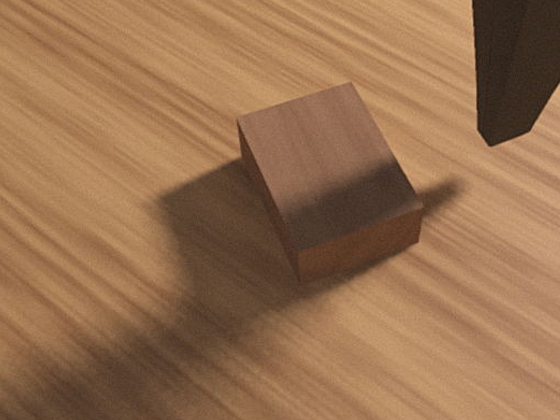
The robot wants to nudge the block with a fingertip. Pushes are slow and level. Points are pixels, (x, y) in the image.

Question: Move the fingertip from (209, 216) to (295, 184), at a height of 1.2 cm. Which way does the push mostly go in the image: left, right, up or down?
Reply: right

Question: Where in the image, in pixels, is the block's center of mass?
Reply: (326, 179)

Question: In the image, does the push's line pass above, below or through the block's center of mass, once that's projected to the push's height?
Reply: Through it

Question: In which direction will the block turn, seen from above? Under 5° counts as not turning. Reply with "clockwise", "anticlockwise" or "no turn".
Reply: no turn
